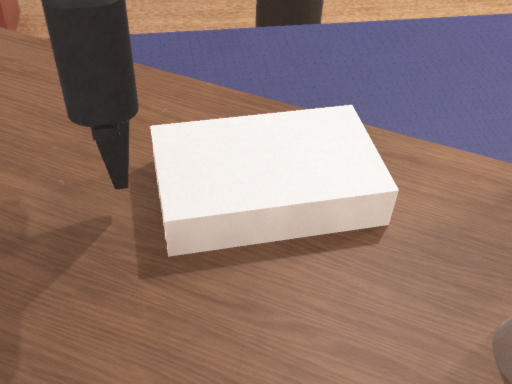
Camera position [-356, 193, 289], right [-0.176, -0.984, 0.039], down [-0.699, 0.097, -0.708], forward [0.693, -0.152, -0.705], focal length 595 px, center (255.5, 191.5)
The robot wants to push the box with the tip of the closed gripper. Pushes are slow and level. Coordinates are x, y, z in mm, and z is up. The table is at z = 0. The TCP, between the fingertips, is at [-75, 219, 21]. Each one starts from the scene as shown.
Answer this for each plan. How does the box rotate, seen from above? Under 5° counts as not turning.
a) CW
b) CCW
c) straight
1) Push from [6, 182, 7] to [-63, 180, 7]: b
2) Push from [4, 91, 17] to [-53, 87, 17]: a
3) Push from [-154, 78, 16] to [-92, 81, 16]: b
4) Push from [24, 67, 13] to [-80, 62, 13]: a
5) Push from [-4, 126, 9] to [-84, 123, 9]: c
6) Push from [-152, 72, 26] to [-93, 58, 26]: b
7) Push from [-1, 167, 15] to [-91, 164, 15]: b
